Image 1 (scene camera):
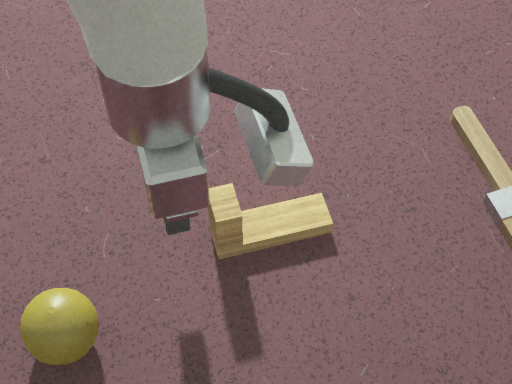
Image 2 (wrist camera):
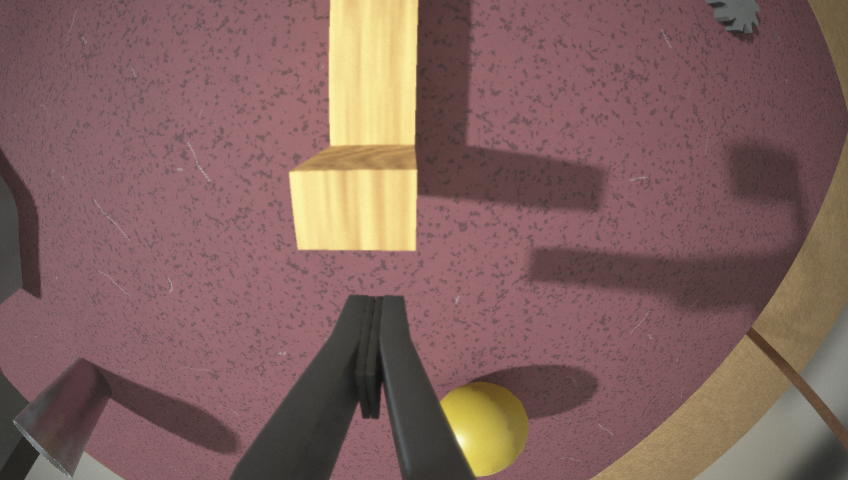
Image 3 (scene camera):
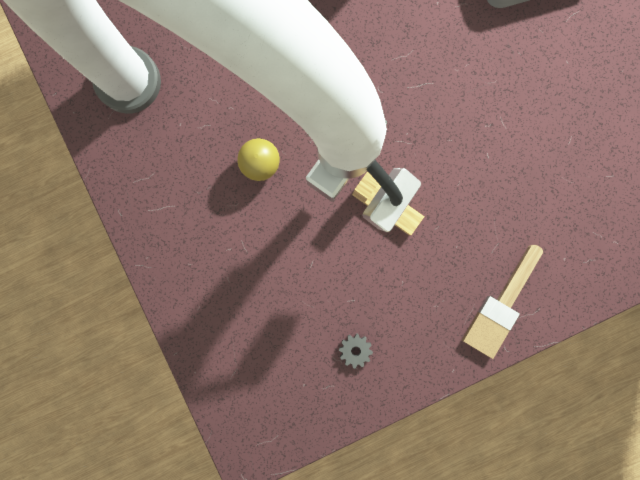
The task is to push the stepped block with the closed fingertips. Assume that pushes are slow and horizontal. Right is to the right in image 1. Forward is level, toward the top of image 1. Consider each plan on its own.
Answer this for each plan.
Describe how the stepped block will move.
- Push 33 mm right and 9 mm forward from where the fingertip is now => It slides along with almost no turn.
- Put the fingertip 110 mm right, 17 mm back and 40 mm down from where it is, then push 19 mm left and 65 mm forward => It slides, and turns counterclockwise by about 45° (seen from above).
